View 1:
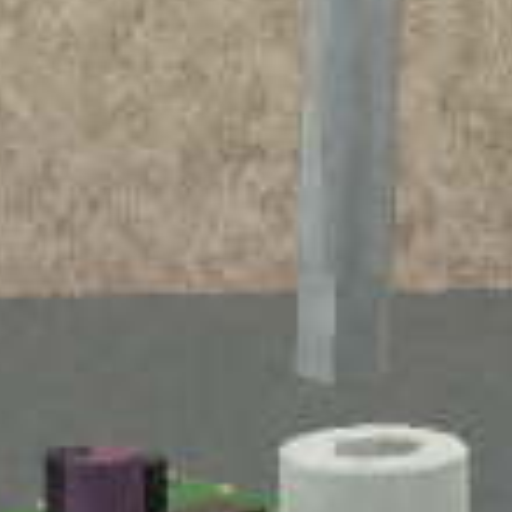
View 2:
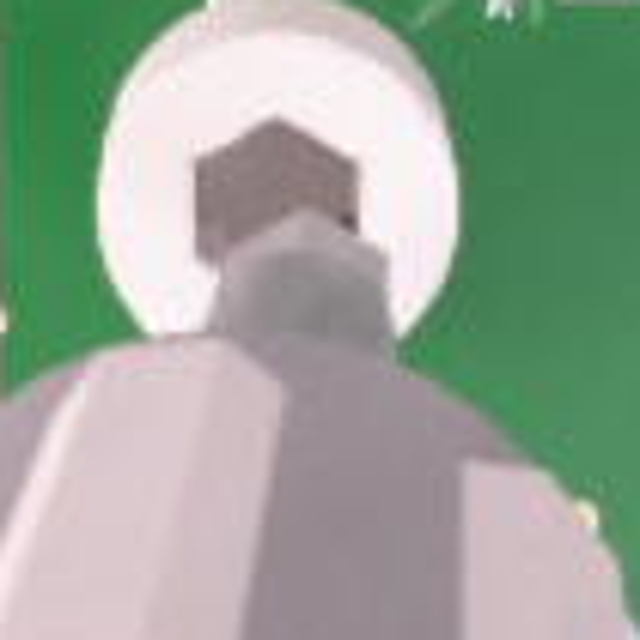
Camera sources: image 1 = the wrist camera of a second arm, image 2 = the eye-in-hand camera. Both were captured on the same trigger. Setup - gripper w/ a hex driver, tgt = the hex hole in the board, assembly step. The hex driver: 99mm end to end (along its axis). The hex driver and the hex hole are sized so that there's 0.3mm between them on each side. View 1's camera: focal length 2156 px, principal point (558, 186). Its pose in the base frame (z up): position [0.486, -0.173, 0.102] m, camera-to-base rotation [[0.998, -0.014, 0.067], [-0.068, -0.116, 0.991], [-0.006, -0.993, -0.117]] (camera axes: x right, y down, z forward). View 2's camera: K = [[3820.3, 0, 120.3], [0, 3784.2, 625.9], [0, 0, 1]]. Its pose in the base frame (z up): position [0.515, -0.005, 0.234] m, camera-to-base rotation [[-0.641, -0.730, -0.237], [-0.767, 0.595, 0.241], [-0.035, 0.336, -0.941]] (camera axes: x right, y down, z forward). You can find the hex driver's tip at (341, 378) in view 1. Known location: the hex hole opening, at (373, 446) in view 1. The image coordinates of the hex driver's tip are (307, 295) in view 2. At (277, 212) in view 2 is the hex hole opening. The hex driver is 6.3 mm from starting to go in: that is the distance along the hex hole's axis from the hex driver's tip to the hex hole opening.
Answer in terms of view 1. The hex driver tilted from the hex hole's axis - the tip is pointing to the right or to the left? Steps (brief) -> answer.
Tip at (341, 378)
30 mm back along its center line: (354, 49)
If it were straight, that would be at (335, 49)
The difference has a component of 19.0 px to the right
At about 11.19 px/mm, that's 19.0 / 11.19 = 1.7 mm
Its tail end leans asin(1.7 / 30) = 3° that way, so its tip points to the left
=> Left

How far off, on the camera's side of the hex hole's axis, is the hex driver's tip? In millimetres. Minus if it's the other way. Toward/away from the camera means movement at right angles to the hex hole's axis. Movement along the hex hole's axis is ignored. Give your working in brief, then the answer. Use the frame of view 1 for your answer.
View 1: tip at (341, 378), hex hole at (373, 446)
View 2: tip at (307, 295), hex hole at (277, 212)
Let g be the gap along the axis, d the offset away from view 1's camera, and s the offset to the right in view 1
s ≈ -2.8 mm
In view 1 it looks 6.2 mm out along the axis: 0.97 g + 0.23 d = 6.2
In view 2 it looks 1.3 mm across the axis (right is positive): -0.77 d - 0.64 s = 1.3
Solving: g = 6.2 mm, d = 0.6 mm
=> -0.6

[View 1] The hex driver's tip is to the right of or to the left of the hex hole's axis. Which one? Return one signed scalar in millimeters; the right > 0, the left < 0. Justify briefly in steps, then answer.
Tip at (341, 378), hex hole at (373, 446)
Gap along the axis ≈ 6.3 mm
Pushed straight in, it lands at (342, 445)
Its miss has a component of 30.6 px to the left
Scale that way ≈ 10.97 px/mm
Offset = 30.6 / 10.97 = 2.8 mm
=> -2.8
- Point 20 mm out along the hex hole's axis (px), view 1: (369, 229)
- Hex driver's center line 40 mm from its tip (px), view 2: (263, 538)
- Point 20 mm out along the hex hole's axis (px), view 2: (279, 320)
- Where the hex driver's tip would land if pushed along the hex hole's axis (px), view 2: (306, 262)
